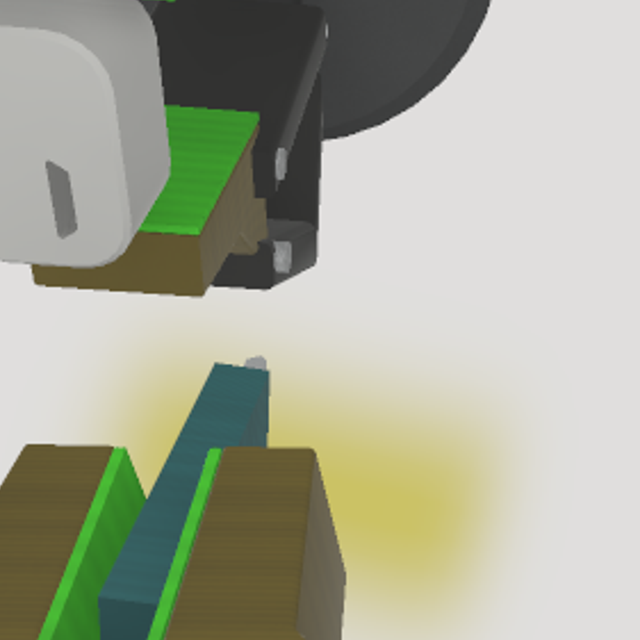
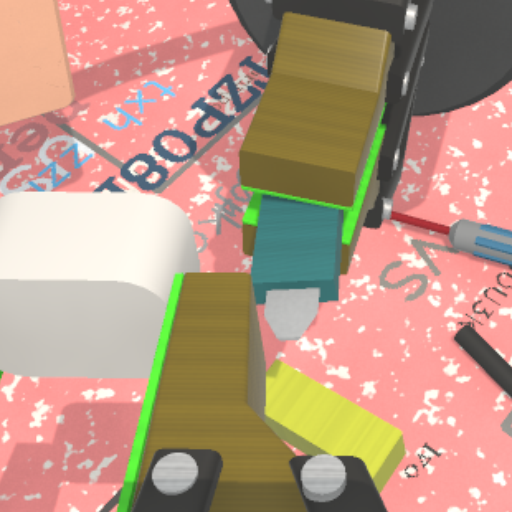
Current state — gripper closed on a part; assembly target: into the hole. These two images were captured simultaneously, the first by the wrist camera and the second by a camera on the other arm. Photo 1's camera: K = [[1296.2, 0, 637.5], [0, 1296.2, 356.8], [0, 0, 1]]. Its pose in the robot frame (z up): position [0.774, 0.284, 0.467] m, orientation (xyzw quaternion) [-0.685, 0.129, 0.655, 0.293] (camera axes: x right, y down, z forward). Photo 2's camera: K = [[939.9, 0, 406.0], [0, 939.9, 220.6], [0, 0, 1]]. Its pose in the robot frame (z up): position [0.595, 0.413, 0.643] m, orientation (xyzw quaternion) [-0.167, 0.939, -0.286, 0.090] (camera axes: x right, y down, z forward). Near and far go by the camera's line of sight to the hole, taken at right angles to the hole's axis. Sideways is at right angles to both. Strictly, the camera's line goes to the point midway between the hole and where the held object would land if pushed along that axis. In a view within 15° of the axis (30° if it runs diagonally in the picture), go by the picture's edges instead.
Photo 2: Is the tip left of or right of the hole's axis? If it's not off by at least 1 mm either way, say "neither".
Right

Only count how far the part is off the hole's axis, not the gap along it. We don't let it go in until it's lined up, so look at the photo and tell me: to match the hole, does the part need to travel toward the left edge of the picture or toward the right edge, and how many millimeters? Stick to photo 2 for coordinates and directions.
Toward the left edge, 23.8 mm

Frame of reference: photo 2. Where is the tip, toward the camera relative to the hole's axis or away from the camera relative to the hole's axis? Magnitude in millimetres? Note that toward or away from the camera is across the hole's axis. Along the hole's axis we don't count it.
Away, 14.4 mm

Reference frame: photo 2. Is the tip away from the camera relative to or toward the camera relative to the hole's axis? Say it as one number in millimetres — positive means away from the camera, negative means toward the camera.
14.4

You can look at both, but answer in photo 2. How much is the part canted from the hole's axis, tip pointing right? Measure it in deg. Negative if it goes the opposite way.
1

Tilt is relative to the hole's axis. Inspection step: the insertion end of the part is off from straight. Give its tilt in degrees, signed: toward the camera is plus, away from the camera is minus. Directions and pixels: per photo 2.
-2°

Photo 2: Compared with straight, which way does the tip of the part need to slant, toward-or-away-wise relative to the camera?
Toward the camera

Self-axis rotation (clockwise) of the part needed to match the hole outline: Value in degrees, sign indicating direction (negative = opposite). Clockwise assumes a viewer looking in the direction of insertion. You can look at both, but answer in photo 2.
-5

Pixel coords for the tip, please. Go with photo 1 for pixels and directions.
(263, 370)

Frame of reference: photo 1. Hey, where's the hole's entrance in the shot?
(62, 200)

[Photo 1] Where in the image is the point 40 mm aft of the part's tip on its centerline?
(151, 623)

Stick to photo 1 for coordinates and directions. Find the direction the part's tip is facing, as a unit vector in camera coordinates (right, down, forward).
[0.01, -0.55, 0.83]

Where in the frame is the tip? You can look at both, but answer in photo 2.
(289, 339)

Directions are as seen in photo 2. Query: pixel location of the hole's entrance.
(140, 257)

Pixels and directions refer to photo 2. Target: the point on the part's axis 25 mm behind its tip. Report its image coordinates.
(301, 223)

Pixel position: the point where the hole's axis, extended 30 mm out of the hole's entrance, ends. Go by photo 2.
(178, 123)

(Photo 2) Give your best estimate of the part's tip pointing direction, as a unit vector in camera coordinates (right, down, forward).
[0.00, 0.73, -0.68]

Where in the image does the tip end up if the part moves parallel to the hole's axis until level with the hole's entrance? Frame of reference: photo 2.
(288, 345)

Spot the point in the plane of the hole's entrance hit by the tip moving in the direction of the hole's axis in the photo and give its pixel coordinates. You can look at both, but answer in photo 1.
(265, 363)
